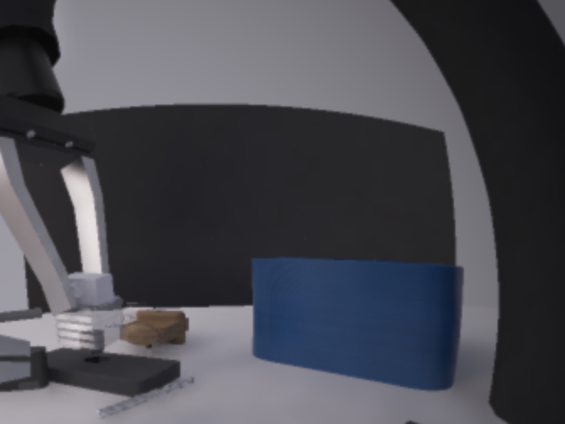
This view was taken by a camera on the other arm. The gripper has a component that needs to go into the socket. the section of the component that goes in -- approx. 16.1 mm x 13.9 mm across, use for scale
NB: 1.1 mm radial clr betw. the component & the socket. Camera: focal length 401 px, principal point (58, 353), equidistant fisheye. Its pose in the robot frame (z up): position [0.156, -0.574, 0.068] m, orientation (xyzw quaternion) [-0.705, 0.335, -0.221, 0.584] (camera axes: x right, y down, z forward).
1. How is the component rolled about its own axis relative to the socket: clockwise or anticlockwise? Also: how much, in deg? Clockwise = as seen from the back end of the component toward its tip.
Hard to tell from this view: probably between 10 degrees clockwise and 20 degrees anticlockwise. I'd look again from closer, or from another side.
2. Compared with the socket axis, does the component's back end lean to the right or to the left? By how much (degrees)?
left, 3 degrees
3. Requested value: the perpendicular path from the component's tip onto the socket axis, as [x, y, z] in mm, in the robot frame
[4.9, 1.0, 0.0]
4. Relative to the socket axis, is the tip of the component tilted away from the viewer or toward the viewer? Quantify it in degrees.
away, 8 degrees
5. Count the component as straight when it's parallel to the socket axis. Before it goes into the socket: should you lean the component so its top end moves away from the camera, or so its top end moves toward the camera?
away
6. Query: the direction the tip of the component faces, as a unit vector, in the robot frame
[0.14, 0.05, -0.99]
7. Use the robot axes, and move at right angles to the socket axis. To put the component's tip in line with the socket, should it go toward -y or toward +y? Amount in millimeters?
+y, 1.0 mm
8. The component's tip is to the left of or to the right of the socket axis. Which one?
left
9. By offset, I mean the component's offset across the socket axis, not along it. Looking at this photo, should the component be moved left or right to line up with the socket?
It should be moved right.
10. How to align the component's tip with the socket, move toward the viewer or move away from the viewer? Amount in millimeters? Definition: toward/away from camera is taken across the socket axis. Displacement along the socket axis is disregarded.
Can't tell exactly from this view: probably between 7.0 mm toward and 11.0 mm away. A closer look or another angle would help.
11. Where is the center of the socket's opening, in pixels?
(97, 359)
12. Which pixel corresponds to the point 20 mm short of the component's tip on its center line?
(89, 318)
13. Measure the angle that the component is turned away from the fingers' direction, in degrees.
22 degrees
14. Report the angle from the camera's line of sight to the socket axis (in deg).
76 degrees
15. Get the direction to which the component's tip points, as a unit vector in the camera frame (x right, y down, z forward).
[0.13, 0.93, 0.35]
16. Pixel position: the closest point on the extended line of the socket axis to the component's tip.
(96, 348)
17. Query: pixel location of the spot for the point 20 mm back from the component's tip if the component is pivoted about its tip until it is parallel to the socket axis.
(91, 317)
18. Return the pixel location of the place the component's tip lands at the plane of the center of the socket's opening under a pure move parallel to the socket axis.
(93, 361)
